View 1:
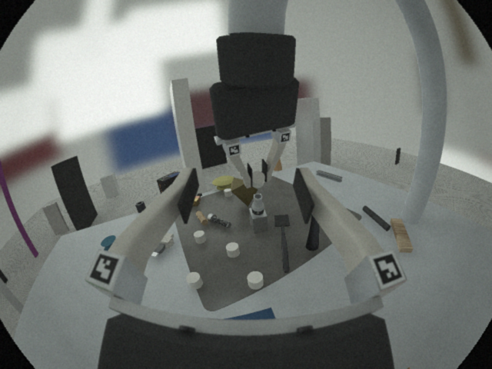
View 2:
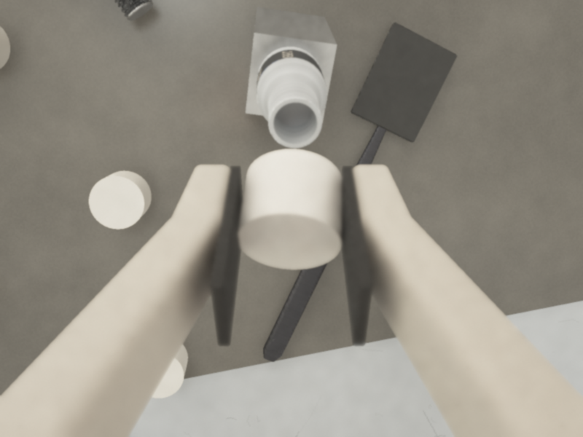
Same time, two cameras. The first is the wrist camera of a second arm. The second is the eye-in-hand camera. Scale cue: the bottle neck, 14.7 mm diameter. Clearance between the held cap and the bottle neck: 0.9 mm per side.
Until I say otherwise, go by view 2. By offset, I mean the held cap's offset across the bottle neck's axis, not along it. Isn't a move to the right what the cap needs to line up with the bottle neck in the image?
Yes

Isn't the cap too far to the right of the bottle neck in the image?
No
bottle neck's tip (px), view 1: (258,196)
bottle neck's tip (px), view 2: (295,123)
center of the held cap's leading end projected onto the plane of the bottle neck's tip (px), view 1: (257,196)

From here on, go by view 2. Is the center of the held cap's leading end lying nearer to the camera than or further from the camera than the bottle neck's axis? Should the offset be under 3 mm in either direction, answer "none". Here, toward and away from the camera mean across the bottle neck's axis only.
none

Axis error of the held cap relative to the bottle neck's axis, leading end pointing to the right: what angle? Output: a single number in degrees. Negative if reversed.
8.3

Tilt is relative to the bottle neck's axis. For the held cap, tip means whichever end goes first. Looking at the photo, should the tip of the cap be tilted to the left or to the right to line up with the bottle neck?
To the left.
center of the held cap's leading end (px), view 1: (257,182)
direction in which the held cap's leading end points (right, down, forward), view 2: [0.07, -0.82, 0.57]
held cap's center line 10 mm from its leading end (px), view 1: (257,179)
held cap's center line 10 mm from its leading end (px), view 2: (291,217)
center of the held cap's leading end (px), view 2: (294,180)

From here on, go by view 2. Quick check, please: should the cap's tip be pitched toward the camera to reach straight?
No

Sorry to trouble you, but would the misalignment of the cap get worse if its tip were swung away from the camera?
No
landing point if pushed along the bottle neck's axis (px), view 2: (289,126)
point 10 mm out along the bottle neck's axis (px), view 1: (258,192)

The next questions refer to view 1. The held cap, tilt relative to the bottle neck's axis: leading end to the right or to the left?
left

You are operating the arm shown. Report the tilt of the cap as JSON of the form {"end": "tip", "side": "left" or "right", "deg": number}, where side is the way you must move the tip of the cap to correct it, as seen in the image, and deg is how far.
{"end": "tip", "side": "right", "deg": 4.1}
